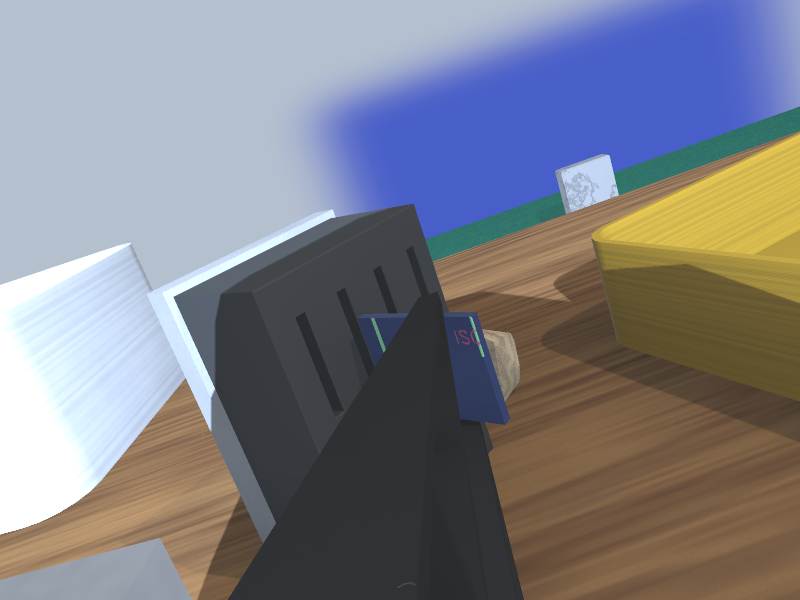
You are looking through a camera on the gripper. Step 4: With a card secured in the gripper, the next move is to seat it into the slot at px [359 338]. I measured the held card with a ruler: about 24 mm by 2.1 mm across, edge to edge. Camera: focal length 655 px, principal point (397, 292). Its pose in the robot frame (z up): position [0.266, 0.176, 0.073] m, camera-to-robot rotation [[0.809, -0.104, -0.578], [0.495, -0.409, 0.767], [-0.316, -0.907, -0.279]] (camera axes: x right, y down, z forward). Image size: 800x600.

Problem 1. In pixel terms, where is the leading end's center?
(377, 363)

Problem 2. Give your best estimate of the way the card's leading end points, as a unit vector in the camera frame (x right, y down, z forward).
[-0.72, 0.04, 0.70]

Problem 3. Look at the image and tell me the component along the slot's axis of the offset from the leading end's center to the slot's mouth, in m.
0.004 m

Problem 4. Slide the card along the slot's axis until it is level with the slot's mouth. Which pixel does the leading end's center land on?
(365, 362)

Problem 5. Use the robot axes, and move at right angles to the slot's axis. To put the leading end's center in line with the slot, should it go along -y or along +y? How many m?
+y, 0.001 m

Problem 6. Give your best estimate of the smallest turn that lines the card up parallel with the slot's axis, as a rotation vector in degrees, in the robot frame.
[0, 0, 0]

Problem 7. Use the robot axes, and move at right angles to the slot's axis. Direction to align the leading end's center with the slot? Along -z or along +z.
+z

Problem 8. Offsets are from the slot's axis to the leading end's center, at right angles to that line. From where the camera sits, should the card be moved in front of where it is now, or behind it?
in front

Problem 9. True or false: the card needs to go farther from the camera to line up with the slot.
False

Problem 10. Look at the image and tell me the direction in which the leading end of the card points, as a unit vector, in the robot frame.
[-0.99, 0.17, 0.00]
